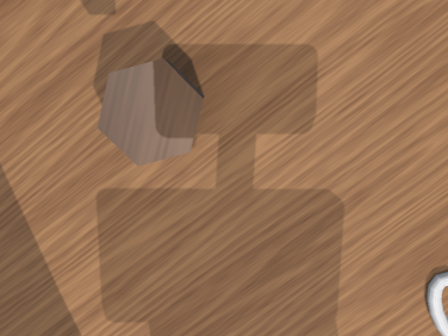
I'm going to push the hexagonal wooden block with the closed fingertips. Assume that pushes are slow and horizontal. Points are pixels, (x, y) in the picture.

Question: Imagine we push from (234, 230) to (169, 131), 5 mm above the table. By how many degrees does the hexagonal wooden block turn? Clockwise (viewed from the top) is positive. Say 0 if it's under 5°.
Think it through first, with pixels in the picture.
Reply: In the picture, it goes mostly up.
The center of mass is at (153, 111).
The push's line passes through the center of mass.
Pushing up, through the center of mass, slides it with almost no turn.
Answer: 0
